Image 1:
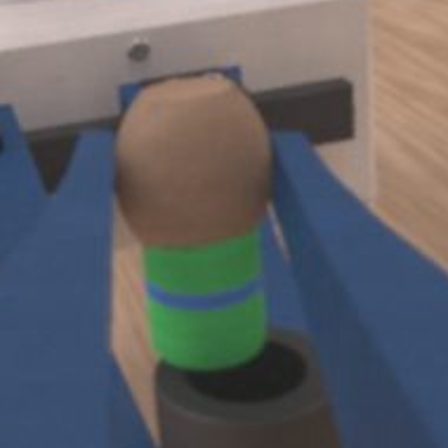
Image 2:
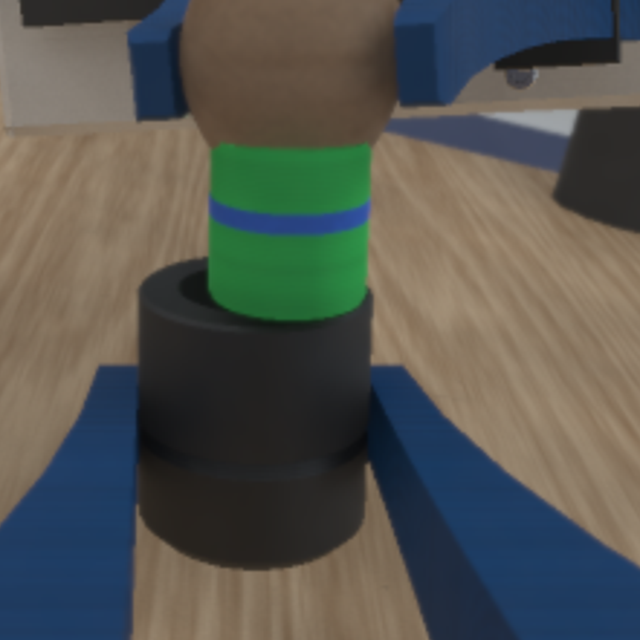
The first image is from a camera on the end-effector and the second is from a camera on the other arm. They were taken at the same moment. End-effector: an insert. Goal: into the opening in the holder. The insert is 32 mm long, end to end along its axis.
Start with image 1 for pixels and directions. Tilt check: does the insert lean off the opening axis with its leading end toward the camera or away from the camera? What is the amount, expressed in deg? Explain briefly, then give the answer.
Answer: Leading end at (208, 340)
30 mm back along its center line: (187, 102)
If it were straight, that would be at (187, 102)
The difference has a component of 0.0 px away from the camera
At about 2.54 px/mm, that's 0.0 / 2.54 = 0.0 mm
Its rear end leans asin(0.0 / 30) = 0° that way
Answer: 0°
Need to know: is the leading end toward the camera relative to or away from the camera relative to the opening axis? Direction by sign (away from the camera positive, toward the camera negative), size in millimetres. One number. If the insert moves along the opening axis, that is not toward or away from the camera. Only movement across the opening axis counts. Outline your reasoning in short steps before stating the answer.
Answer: Image 1: leading end at (208, 340), opening at (245, 369)
Image 2: leading end at (286, 294), opening at (254, 287)
Let g be the gap along the axis, d the offset away from image 1's camera, and s the offset to the right in image 1
s ≈ -4.1 mm
In image 1 it looks 3.5 mm out along the axis: 0.87 g + 0.5 d + 0.01 s = 3.5
In image 2 it looks -0.5 mm out along the axis: 0.95 g - 0.31 d + 0.07 s = -0.5
Solving: g = 1.3 mm, d = 4.8 mm
Answer: 4.8
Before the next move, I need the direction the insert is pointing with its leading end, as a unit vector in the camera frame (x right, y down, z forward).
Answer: [0.10, 0.98, 0.20]
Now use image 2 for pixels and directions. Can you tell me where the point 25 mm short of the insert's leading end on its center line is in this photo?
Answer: (293, 14)
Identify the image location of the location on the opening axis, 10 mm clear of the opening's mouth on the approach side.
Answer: (256, 184)
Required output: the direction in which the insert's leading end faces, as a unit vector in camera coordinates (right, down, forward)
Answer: [0.00, 0.97, 0.24]
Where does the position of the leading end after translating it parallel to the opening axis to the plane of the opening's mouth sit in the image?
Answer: (286, 308)
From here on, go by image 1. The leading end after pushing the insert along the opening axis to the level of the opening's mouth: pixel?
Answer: (209, 350)
